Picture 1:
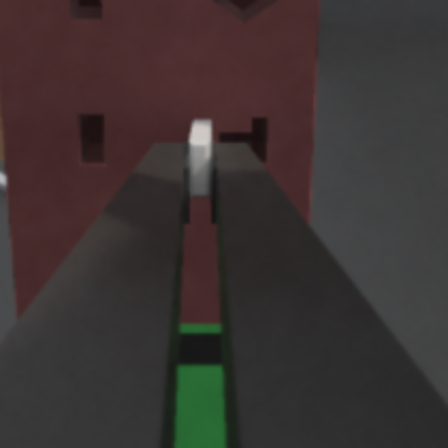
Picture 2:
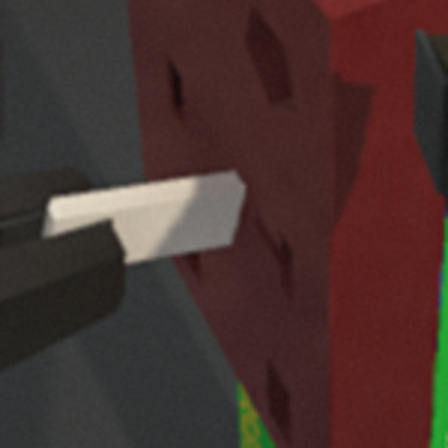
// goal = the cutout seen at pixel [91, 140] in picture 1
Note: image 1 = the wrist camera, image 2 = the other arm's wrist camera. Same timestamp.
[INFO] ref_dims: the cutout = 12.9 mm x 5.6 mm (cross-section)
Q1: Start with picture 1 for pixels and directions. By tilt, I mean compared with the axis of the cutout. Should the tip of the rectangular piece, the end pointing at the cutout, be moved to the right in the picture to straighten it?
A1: No

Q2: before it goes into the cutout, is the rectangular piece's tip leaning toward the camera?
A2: no

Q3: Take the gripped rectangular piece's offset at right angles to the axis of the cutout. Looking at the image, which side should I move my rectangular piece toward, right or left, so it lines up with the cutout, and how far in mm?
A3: Left, 26.8 mm

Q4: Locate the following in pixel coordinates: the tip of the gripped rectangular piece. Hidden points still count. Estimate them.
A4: [202, 143]

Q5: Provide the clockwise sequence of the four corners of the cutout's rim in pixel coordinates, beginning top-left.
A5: [78, 115], [102, 115], [103, 164], [81, 164]

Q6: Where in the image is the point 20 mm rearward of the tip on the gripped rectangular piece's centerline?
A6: [200, 158]

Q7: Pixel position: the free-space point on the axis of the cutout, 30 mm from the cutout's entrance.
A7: [69, 202]

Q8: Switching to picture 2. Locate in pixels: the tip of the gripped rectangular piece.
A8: [236, 207]

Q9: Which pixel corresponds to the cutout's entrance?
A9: [175, 94]

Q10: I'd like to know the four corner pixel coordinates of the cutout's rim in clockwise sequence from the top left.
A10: [167, 56], [180, 76], [184, 131], [171, 110]

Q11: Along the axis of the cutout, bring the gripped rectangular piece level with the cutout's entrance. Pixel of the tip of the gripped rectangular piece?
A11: [245, 203]

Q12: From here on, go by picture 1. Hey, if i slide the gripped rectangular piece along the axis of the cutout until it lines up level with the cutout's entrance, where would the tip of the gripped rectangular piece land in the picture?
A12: [202, 140]
